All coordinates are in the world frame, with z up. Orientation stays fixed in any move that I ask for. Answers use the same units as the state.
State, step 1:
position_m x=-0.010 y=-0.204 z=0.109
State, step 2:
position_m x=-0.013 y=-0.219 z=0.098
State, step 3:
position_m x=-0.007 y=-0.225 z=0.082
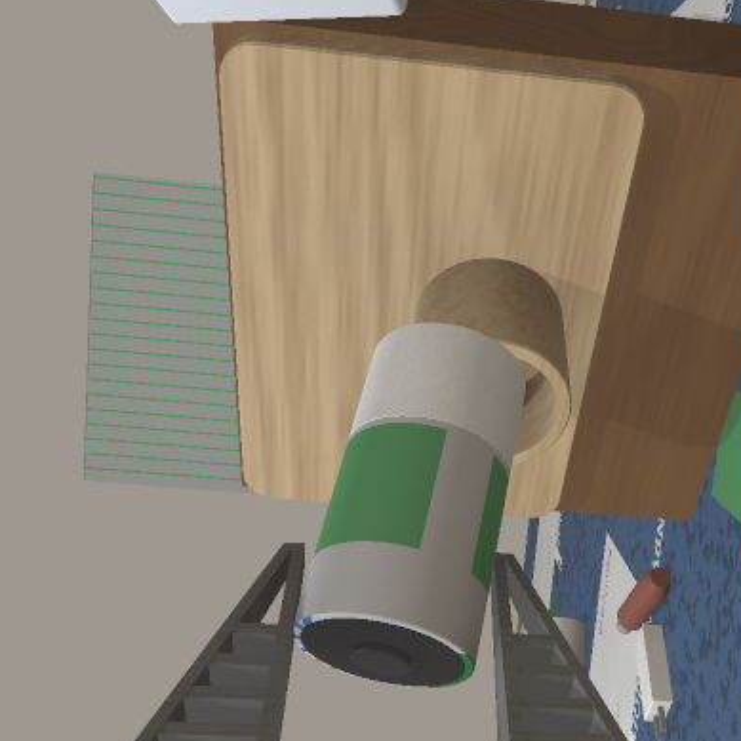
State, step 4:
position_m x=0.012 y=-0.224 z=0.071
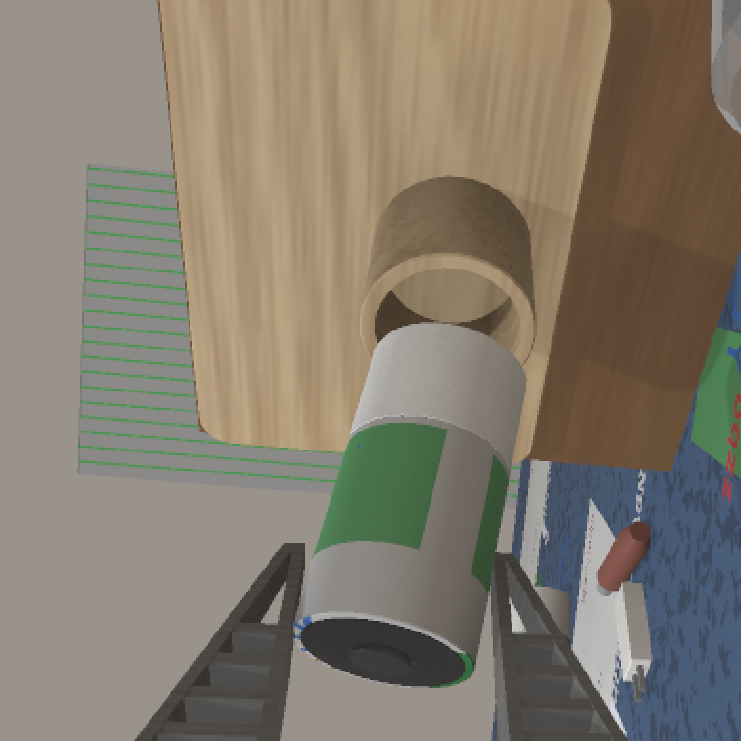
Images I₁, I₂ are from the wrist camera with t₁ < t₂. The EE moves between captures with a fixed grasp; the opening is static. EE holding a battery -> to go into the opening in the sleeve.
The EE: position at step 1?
x=-0.010 y=-0.204 z=0.109
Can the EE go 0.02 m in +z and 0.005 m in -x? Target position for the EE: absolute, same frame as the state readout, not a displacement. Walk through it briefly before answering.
Now at x=0.012 y=-0.224 z=0.071
Move by x=-0.005 y=0.000 z=0.020
x: 0.012 - 0.005 = 0.007
y: -0.224 + 0.000 = -0.224
z: 0.071 + 0.020 = 0.091
=> x=0.007 y=-0.224 z=0.091
